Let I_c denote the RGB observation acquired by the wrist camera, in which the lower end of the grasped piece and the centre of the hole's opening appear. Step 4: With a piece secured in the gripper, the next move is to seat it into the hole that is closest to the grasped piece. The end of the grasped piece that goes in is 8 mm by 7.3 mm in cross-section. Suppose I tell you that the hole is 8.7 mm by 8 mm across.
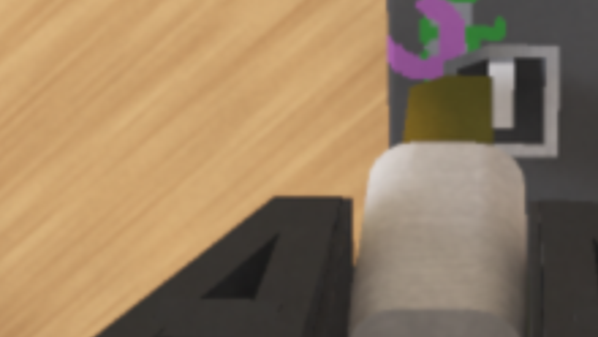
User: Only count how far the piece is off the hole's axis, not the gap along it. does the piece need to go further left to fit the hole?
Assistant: no
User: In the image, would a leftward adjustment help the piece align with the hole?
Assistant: No
